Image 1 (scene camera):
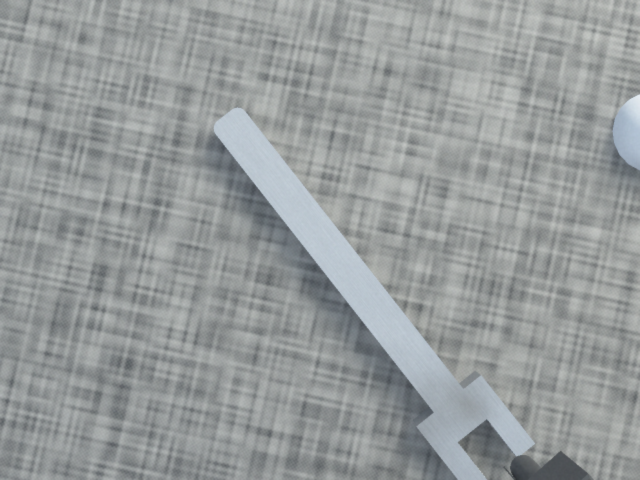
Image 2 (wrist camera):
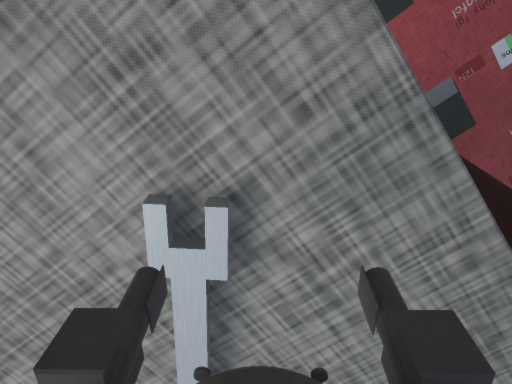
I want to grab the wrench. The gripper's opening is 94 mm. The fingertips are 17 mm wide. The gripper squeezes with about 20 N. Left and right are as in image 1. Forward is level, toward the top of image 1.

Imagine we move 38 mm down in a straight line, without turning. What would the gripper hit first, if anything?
Nothing
